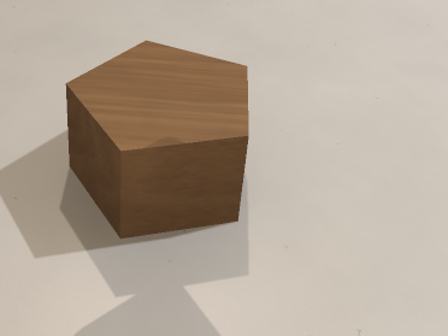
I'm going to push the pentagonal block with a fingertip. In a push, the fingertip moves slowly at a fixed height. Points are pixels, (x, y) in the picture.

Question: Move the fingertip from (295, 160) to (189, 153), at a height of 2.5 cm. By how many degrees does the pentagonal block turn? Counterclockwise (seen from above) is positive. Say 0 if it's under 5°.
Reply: -18

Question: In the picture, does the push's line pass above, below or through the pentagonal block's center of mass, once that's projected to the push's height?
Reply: Below it

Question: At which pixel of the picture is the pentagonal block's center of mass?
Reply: (164, 134)

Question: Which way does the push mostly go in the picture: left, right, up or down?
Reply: left
